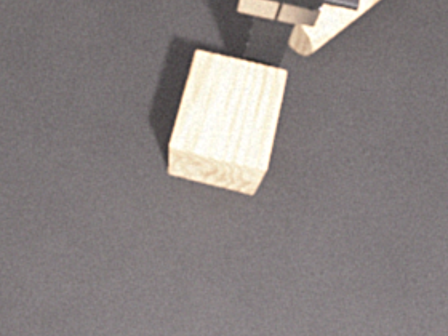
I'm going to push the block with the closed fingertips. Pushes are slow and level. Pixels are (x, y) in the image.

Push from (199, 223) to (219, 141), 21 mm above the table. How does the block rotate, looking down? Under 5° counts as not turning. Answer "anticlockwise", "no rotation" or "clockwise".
no rotation
